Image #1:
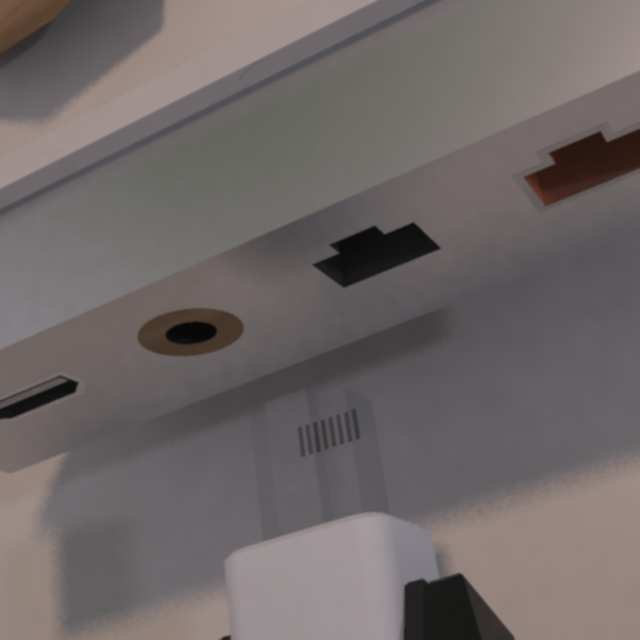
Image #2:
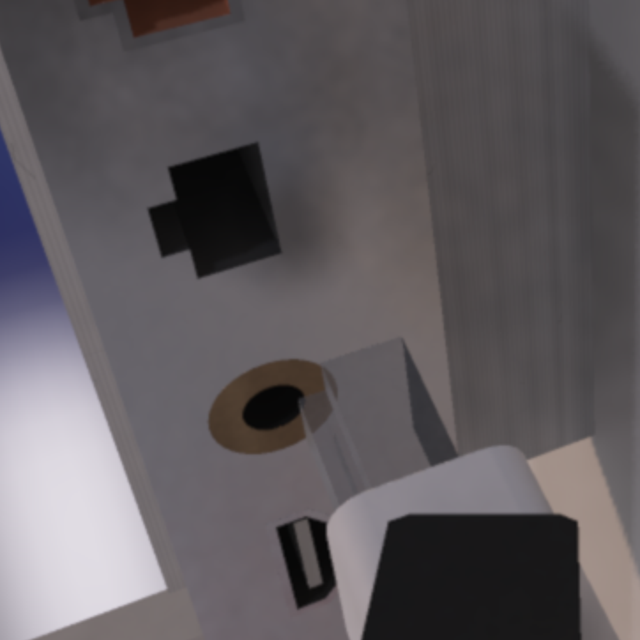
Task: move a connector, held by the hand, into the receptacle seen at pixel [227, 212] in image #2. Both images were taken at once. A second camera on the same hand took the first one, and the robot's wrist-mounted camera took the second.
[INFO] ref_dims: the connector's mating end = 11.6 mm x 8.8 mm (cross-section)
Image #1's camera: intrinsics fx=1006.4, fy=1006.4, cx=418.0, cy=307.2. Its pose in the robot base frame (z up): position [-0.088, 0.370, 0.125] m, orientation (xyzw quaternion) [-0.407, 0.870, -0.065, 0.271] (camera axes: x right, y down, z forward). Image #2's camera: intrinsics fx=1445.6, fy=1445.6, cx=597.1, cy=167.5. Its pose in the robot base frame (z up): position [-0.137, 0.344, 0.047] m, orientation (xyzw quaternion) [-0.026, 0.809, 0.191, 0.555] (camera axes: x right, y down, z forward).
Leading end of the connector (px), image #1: (311, 406)
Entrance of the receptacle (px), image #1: (377, 256)
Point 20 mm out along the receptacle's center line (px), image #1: (413, 435)
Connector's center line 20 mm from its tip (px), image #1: (335, 590)
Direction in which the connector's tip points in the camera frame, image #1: [-0.17, -0.88, 0.43]
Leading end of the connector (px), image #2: (367, 394)
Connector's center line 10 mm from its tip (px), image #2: (409, 489)
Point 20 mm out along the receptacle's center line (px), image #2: (298, 391)
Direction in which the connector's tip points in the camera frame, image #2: [-0.42, -0.61, 0.67]
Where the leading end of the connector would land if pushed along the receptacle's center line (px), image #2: (329, 307)
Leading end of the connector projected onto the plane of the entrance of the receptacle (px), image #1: (297, 320)

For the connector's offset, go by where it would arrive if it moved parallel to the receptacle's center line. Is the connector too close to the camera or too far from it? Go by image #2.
Too far

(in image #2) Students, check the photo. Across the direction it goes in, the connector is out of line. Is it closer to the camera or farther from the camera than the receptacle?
Farther

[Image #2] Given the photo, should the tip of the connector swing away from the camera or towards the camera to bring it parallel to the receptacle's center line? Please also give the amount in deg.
Away, 1 degree

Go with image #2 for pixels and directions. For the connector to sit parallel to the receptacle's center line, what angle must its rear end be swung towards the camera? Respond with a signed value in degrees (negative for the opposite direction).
1

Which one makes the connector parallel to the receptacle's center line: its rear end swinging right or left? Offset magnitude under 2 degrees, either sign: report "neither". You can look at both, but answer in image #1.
neither

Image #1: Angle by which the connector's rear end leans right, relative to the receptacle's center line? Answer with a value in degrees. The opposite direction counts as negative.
-1
